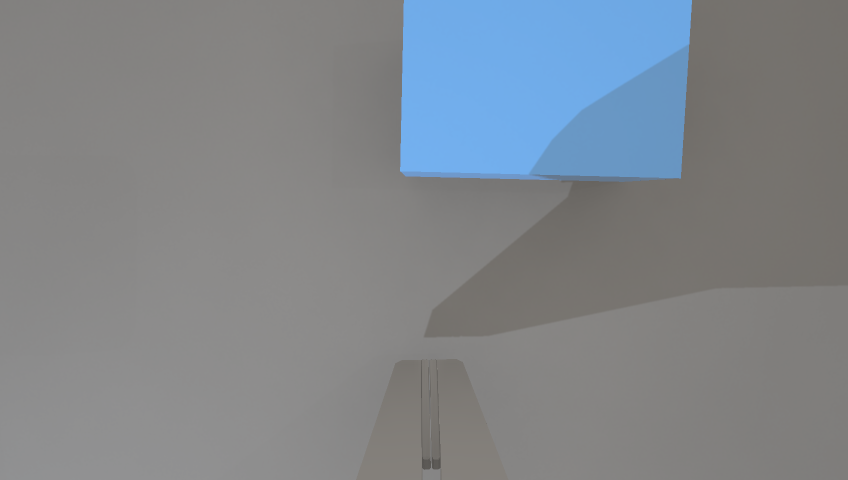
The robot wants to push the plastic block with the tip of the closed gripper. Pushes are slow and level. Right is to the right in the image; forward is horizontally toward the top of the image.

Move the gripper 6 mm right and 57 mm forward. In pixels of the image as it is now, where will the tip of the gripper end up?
(452, 130)

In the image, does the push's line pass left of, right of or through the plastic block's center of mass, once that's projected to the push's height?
Left of it

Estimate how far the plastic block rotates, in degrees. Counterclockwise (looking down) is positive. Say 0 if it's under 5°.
-14
